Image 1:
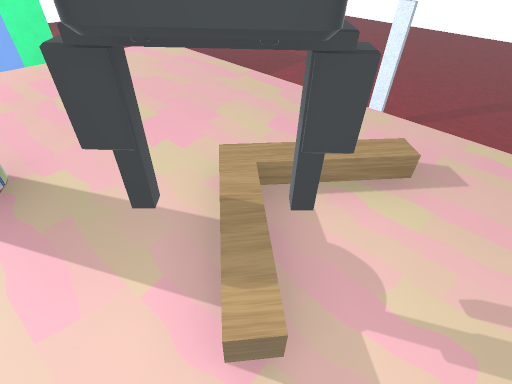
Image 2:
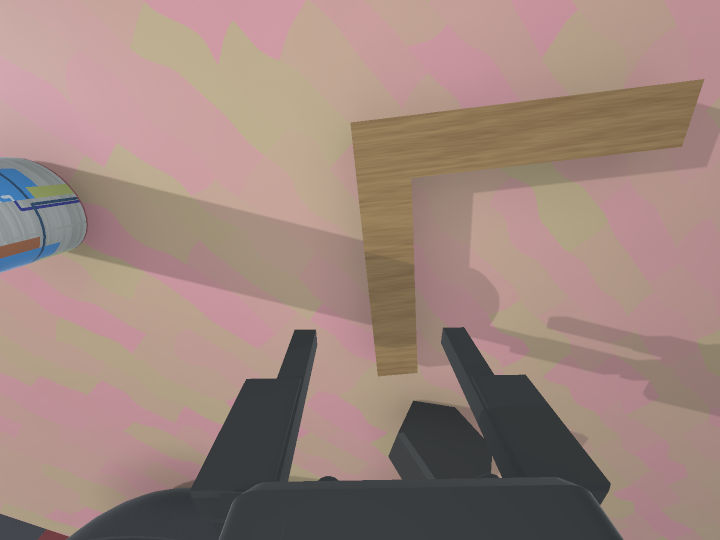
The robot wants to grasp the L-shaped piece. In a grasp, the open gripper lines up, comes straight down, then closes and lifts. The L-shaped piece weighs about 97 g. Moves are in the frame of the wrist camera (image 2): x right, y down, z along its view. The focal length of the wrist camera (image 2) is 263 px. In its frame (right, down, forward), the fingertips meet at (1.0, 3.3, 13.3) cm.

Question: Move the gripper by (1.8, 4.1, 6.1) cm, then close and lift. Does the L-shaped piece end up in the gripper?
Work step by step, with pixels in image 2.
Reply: Open fingertips: (354, 370) and (439, 369)
Their height above the table: 0.7 cm
Way in: clear.
Between the pads: nothing. They close 0.4 cm to the side of it.
Answer: No

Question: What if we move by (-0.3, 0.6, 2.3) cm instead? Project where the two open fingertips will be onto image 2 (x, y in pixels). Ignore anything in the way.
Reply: (318, 335) and (423, 334)

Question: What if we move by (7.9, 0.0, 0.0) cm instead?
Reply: (473, 335) and (596, 333)

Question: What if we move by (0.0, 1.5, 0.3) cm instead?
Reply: (318, 362) and (439, 361)

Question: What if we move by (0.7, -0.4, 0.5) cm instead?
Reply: (331, 325) and (450, 324)

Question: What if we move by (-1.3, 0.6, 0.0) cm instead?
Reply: (291, 348) and (415, 346)

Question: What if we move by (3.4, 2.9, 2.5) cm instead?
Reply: (380, 374) and (485, 372)

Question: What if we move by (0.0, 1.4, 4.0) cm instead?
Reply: (326, 342) and (422, 341)
